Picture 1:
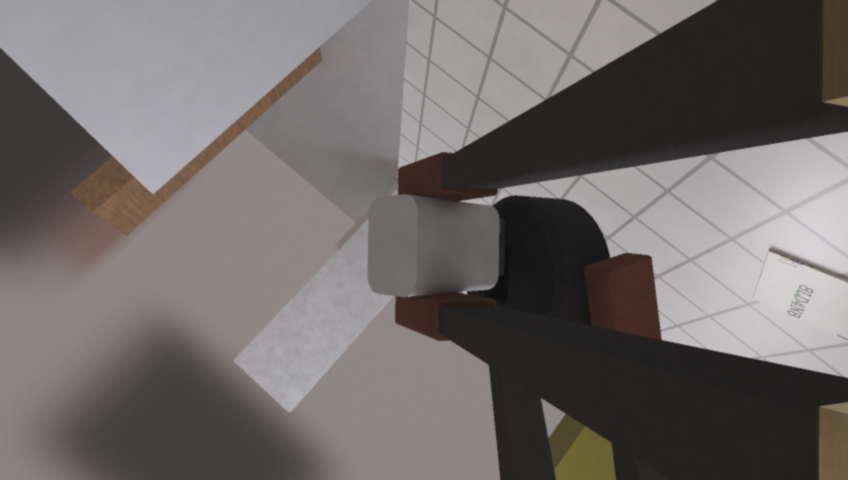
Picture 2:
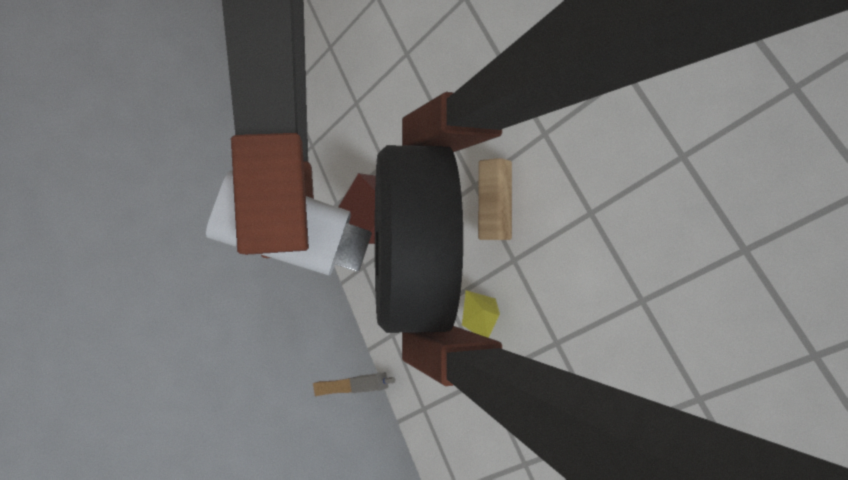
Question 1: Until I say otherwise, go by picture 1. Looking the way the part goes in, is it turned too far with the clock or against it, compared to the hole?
Against it
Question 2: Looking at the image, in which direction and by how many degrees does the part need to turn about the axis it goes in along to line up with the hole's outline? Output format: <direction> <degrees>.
clockwise 3.5
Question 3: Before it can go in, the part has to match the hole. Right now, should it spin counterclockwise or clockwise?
clockwise
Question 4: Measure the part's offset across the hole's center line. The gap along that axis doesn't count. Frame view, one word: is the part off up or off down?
up
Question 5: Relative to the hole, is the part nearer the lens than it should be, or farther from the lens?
Nearer
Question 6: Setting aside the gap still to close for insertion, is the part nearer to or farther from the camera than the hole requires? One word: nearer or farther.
nearer
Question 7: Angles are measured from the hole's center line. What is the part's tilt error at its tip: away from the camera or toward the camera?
The tip is off by 18.4° away from the camera.
